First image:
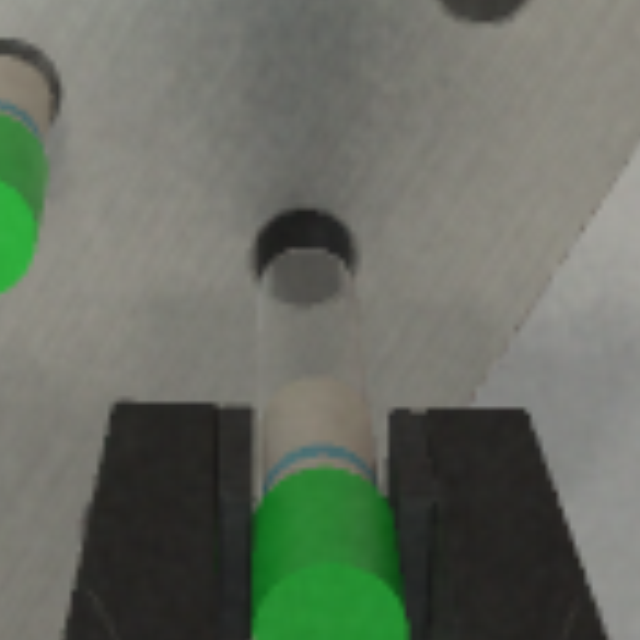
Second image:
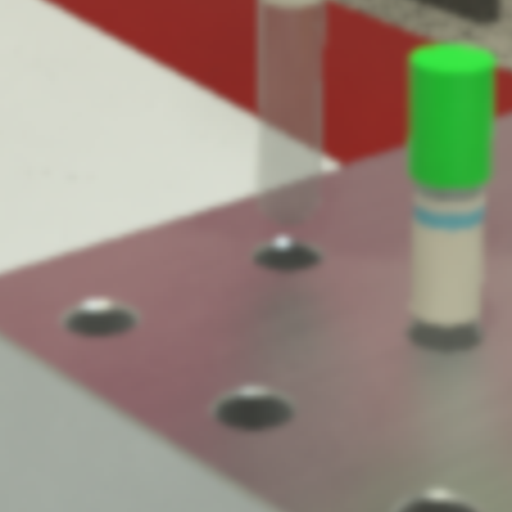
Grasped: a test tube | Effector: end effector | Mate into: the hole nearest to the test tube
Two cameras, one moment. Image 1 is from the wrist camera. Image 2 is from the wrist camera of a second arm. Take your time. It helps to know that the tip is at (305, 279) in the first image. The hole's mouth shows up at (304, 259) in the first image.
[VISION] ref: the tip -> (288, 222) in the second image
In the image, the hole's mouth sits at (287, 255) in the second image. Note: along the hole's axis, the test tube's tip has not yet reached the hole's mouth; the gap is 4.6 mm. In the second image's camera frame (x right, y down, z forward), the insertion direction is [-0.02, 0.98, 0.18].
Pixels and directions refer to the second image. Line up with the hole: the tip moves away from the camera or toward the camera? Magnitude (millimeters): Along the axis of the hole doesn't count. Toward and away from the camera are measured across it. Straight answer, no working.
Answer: 0.0 mm
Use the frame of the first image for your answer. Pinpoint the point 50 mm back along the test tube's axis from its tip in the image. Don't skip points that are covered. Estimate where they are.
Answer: (324, 552)
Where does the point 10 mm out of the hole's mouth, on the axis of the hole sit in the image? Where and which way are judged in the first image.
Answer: (307, 303)
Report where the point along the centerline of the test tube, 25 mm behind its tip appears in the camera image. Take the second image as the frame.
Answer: (290, 35)
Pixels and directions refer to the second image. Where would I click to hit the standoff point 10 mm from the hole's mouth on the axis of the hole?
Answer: (288, 182)
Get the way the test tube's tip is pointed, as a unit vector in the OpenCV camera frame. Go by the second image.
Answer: [-0.02, 0.98, 0.18]
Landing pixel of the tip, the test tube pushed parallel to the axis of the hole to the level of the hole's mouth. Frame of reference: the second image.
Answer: (287, 255)
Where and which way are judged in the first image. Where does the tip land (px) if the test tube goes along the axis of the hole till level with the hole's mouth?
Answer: (304, 259)
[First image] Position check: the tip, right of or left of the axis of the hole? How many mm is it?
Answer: 0.0 mm
